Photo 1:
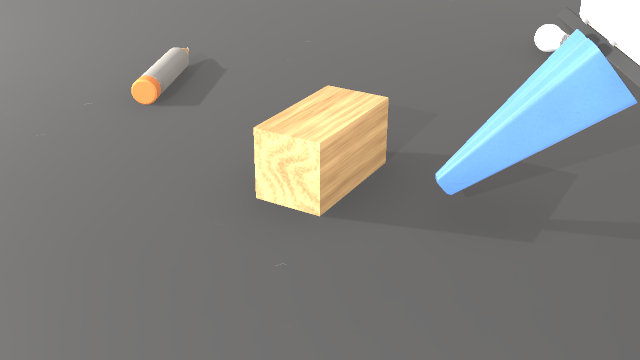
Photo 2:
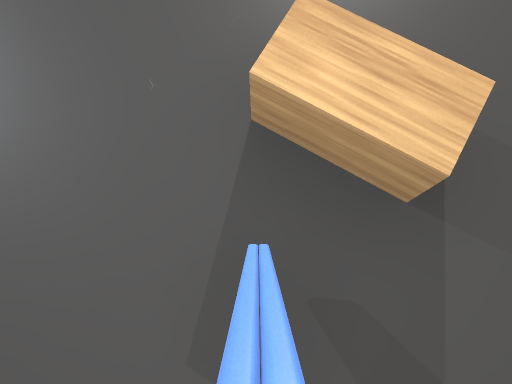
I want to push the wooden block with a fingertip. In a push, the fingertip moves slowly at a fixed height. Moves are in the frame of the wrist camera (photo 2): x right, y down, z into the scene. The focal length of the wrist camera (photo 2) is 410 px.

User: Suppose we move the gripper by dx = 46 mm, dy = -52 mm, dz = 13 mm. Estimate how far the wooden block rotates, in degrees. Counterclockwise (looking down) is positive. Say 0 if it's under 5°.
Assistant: 32

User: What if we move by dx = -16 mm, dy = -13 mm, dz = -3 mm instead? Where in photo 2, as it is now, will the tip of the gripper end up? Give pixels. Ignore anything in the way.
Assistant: (211, 216)

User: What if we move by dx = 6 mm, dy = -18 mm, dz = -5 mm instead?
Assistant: (278, 200)

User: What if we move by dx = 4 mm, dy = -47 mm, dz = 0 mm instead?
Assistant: (271, 117)
